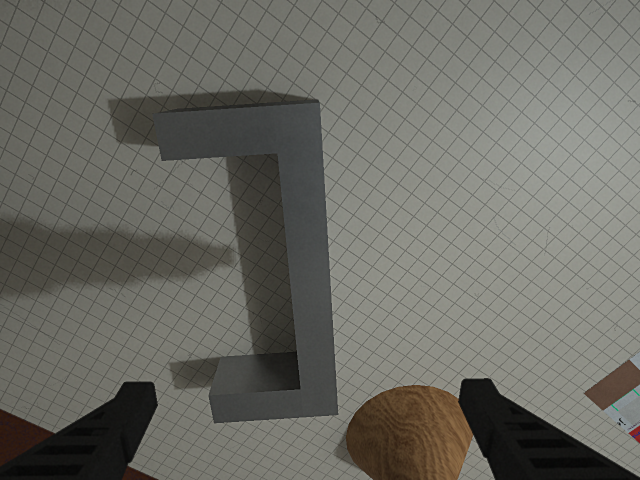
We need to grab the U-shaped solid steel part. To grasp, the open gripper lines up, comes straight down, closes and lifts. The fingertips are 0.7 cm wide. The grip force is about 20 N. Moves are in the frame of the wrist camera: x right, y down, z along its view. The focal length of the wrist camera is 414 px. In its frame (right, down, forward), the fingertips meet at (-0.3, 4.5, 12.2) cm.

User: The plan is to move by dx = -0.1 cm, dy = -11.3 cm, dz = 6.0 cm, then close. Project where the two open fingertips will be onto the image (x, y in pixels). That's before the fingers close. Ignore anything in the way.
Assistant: (207, 84) and (410, 86)

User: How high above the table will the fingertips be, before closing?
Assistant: 0.9 cm

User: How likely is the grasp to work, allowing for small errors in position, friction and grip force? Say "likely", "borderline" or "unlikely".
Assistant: unlikely
